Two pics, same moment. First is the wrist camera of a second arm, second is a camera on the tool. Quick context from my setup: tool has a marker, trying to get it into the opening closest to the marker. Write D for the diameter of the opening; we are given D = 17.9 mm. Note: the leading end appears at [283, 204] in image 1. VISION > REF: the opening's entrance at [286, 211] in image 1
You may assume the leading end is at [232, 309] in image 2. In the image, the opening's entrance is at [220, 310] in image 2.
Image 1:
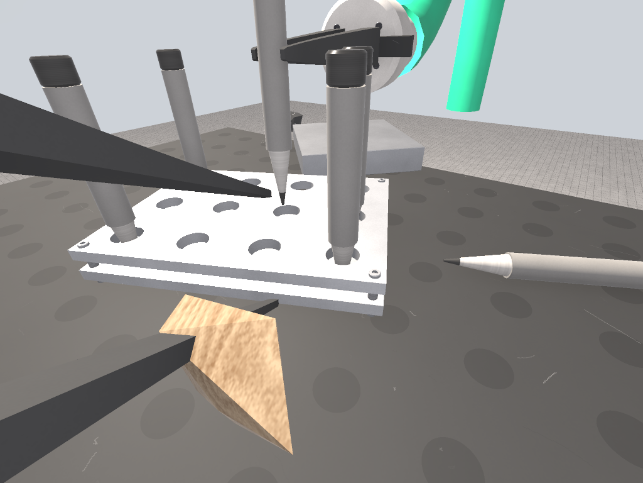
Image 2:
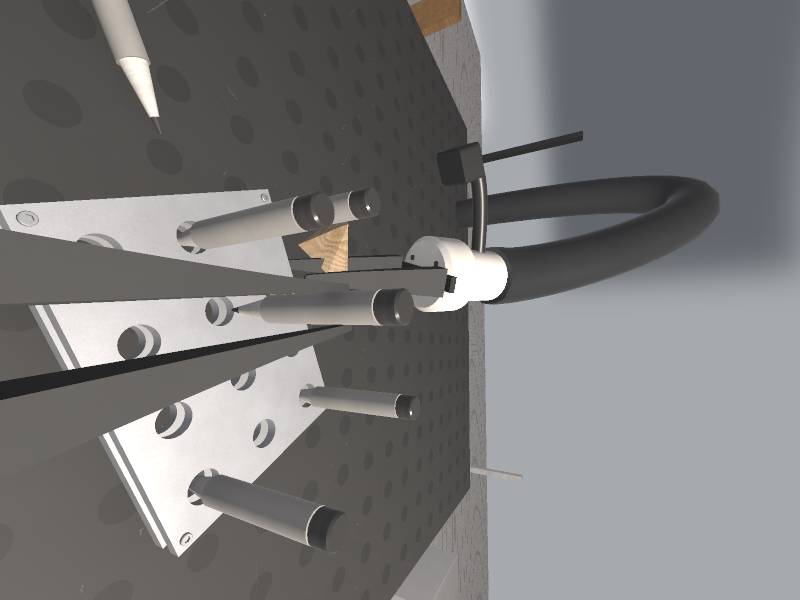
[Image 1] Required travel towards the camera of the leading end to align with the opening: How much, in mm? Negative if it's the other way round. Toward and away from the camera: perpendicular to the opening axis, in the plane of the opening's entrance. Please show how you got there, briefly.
Image 1: leading end at [283, 204], opening at [286, 211]
Image 2: leading end at [232, 309], opening at [220, 310]
Let g be the gap along the axis, d the offset away from image 1's camera, and s the offset to the right in image 1
s ≈ -1.9 mm
In image 1 it looks 4.3 mm out along the axis: 0.89 g + 0.46 d = 4.3
In image 2 it looks 6.3 mm out along the axis: 0.56 g - 0.65 d - 0.5 s = 6.3
Solving: g = 6.3 mm, d = -2.8 mm
Final answer: -2.8

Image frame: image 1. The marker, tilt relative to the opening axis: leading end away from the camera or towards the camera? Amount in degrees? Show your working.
If it were straight, the marker would be seen about 64° from end-on
It's seen about 68° from end-on
Its back end leans 68 - 64 = 4° away from the camera, so its leading end points towards the camera
Final answer: towards, 4 degrees

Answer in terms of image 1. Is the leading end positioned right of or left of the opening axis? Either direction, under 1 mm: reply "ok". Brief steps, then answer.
Leading end at [283, 204], opening at [286, 211]
Gap along the axis ≈ 6.3 mm
Pushed straight in, it lands at [283, 213]
Its miss has a component of 2.9 px left
Scale that way ≈ 1.54 px/mm
Offset = 2.9 / 1.54 = 1.9 mm
Final answer: left

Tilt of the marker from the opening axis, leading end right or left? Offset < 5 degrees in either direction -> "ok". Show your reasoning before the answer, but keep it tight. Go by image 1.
Leading end at [283, 204]
50 mm back along its center line: [277, 121]
If it were straight, that would be at [274, 122]
The difference has a component of 2.6 px right
At about 1.81 px/mm, that's 2.6 / 1.81 = 1.4 mm
Its back end leans asin(1.4 / 50) = 2° that way, so its leading end points left
Final answer: ok

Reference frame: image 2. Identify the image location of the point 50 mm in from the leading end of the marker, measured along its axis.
[291, 308]

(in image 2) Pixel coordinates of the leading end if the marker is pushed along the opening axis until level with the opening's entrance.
[225, 310]

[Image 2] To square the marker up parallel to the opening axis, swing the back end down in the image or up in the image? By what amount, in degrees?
up, 1 degree
